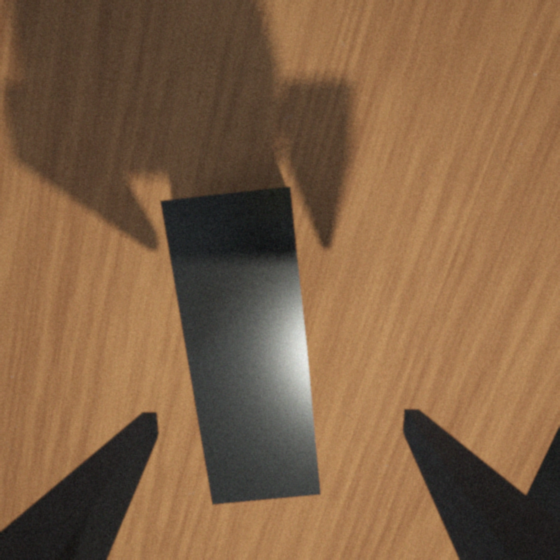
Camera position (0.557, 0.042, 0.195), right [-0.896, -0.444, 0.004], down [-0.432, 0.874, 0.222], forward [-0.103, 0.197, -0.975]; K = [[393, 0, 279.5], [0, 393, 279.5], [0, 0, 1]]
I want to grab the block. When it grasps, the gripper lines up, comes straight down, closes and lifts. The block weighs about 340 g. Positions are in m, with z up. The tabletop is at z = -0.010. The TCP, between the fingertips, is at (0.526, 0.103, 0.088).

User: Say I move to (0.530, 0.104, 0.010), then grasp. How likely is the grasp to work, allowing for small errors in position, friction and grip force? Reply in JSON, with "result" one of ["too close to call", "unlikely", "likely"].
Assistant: {"result": "likely"}
